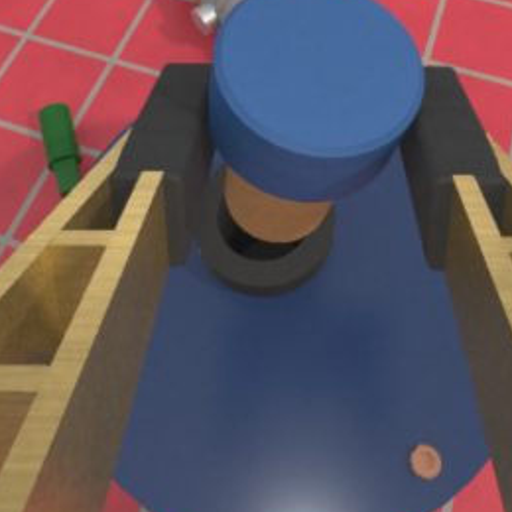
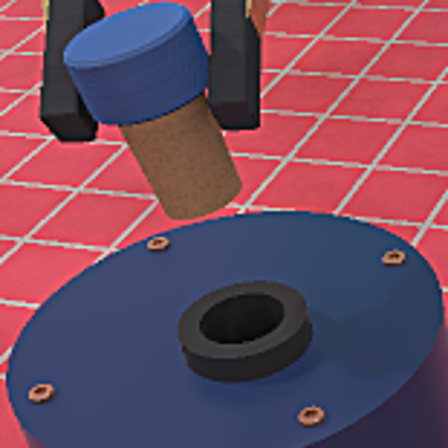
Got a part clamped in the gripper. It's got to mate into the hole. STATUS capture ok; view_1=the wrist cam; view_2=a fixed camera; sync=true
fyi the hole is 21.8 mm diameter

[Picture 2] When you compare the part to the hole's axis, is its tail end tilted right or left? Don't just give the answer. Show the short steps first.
Tip at (203, 197)
30 mm back along its center line: (152, 88)
If it were straight, that would be at (173, 84)
The difference has a component of 21.4 px left
At about 4.48 px/mm, that's 21.4 / 4.48 = 4.8 mm
Its tail end leans asin(4.8 / 30) = 9° that way, so its tip points right
Final answer: left
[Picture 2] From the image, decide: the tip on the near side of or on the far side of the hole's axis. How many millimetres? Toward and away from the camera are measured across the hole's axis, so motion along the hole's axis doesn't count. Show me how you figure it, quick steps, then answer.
Picture 2: tip at (203, 197), hole at (242, 318)
Picture 1: tip at (277, 191), hole at (264, 215)
Let g be the gap along the axis, d the offset away from picture 2's camera, and s the offset to the right in picture 2
s ≈ -1.5 mm
In picture 2 it looks 30.8 mm out along the axis: 0.83 g + 0.56 d = 30.8
In picture 1 it looks 3.9 mm out along the axis: 0.39 g - 0.91 d - 0.15 s = 3.9
Solving: g = 30.9 mm, d = 9.2 mm
Final answer: far side, 9.2 mm
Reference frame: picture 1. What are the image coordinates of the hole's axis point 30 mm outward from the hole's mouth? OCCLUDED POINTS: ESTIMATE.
(257, 153)
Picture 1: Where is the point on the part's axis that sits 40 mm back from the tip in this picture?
(316, 74)
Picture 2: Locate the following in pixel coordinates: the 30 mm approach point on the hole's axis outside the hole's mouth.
(215, 217)
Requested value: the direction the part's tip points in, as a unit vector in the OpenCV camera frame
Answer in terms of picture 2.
[0.24, 0.76, 0.60]
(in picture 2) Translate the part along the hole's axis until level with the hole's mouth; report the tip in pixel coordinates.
(231, 300)
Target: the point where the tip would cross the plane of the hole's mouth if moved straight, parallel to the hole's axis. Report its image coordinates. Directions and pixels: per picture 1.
(281, 250)
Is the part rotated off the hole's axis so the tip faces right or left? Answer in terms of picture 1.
left
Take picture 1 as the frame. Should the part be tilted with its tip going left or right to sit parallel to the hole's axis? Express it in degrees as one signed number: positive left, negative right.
-10
